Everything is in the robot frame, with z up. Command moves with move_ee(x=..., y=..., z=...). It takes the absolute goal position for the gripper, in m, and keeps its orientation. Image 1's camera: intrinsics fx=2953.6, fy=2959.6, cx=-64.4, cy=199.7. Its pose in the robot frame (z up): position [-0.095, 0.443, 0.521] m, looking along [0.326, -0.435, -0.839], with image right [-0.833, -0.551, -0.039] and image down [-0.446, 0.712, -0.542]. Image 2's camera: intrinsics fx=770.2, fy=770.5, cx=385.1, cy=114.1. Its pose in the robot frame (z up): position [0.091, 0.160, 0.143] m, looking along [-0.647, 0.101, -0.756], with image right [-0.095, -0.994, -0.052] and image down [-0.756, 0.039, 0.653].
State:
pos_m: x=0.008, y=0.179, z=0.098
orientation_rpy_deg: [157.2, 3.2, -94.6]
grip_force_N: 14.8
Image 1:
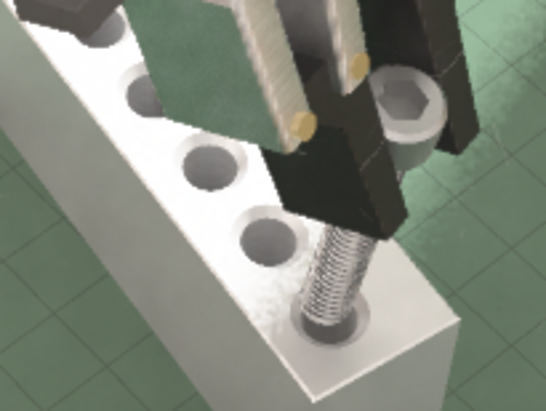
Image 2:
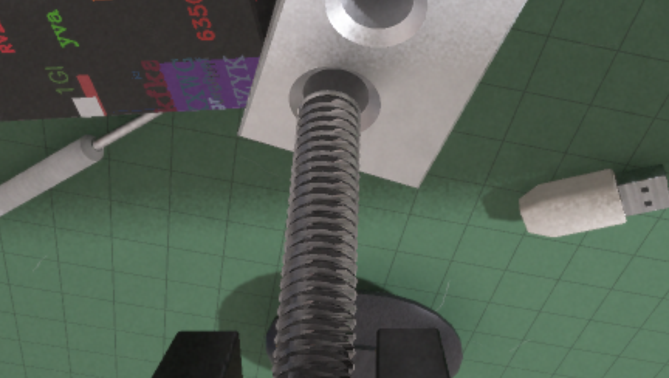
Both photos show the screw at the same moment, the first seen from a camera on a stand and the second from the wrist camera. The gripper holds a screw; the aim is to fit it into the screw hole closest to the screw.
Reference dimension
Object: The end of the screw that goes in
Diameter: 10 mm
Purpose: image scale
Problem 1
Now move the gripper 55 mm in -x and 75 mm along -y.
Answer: move_ee(x=-0.047, y=0.104, z=0.098)
